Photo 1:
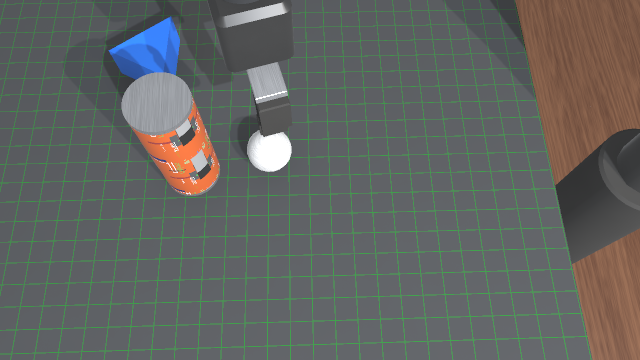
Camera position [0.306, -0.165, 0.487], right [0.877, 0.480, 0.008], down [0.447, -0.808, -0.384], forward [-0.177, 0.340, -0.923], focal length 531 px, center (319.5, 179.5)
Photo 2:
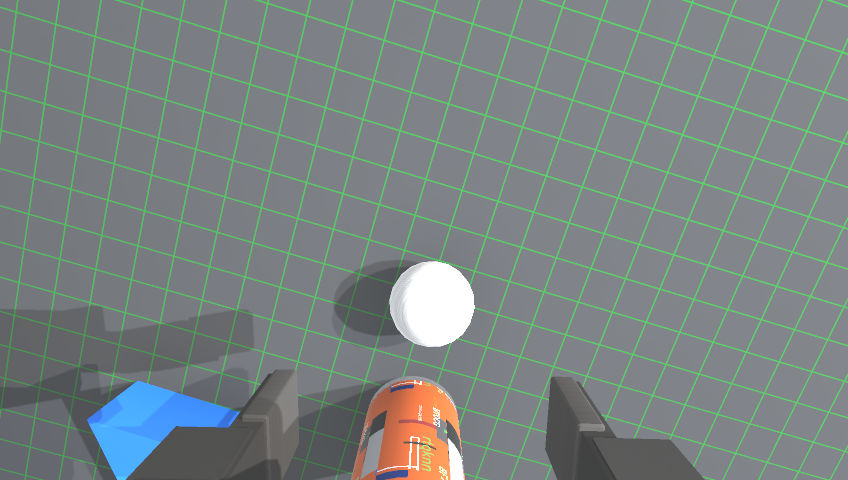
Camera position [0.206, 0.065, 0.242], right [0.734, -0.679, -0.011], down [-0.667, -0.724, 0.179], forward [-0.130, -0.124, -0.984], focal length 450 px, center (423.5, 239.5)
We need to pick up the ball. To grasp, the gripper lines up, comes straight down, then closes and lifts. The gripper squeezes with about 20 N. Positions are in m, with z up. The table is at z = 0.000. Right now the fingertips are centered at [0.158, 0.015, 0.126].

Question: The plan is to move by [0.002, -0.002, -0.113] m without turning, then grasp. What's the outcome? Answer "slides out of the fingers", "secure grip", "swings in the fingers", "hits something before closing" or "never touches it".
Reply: secure grip

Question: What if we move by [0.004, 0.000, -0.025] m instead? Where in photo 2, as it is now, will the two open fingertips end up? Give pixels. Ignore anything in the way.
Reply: [327, 359] and [536, 364]

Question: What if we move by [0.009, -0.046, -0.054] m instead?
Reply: [432, 396] and [603, 400]

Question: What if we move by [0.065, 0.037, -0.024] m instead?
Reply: [383, 151] and [612, 156]

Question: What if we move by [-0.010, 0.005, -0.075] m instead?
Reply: [323, 322] and [479, 326]
